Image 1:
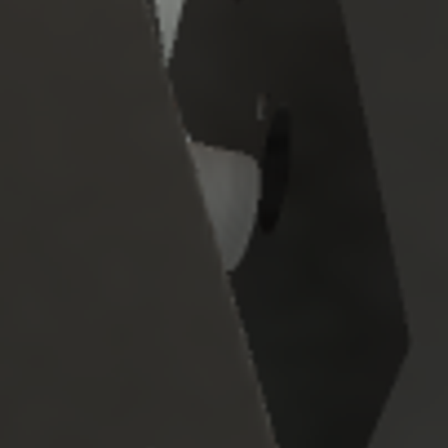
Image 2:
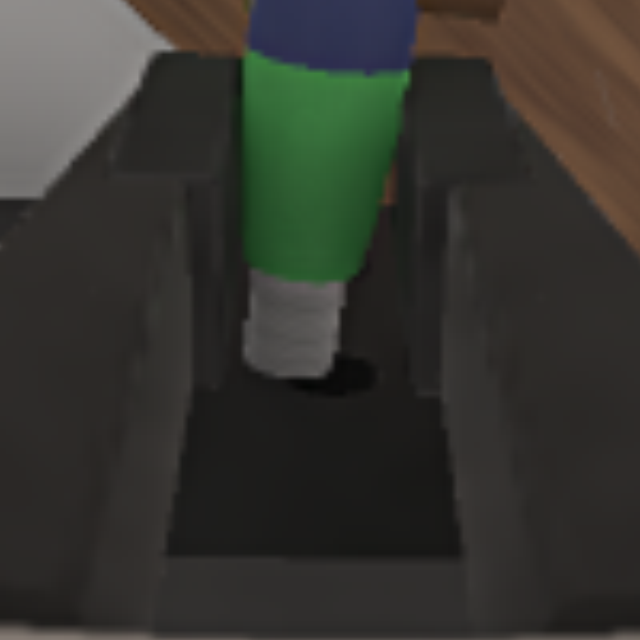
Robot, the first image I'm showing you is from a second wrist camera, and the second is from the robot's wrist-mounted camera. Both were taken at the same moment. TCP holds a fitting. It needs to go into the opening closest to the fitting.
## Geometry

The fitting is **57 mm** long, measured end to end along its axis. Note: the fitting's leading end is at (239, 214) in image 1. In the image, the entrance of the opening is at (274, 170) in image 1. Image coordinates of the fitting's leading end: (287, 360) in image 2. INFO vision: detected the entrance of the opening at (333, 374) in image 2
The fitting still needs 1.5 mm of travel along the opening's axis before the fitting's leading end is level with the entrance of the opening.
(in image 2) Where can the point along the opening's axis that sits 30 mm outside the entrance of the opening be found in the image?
(337, 78)

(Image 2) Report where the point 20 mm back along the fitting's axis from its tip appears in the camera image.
(313, 168)

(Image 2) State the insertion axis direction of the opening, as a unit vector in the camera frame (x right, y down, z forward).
[-0.01, 0.97, 0.22]

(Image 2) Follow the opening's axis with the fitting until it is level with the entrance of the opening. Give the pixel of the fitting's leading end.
(287, 374)

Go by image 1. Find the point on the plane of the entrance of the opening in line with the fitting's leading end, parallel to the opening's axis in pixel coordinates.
(260, 217)

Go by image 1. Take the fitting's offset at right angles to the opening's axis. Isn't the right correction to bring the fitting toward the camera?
Yes

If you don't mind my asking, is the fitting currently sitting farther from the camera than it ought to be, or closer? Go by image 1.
farther

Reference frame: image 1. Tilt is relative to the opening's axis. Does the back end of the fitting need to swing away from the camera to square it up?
Yes

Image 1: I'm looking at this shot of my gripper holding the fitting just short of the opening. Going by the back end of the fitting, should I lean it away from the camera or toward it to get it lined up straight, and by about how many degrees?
Away from the camera, 4.4°

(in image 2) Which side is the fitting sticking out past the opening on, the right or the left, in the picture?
left

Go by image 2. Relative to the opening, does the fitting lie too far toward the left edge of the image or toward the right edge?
It lies too far toward the left edge.
